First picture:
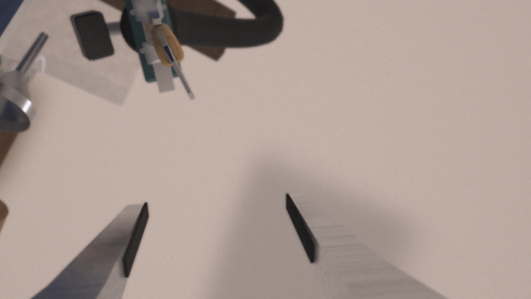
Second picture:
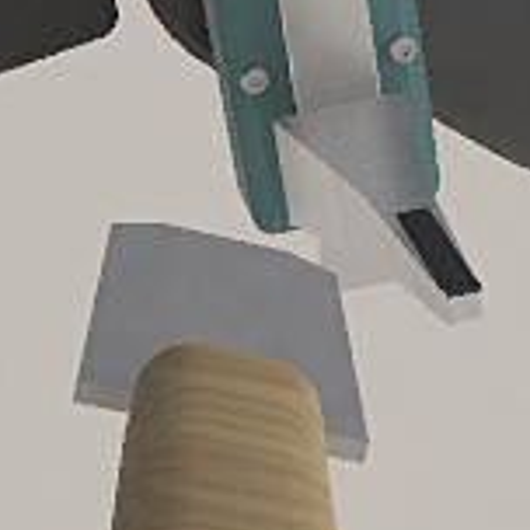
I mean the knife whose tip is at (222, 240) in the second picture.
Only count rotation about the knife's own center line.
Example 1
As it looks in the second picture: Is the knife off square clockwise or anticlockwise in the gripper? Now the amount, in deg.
clockwise, 15°
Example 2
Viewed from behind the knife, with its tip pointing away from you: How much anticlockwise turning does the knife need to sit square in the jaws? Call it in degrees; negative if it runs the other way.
15
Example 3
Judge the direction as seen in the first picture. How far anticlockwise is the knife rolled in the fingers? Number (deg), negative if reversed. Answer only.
15
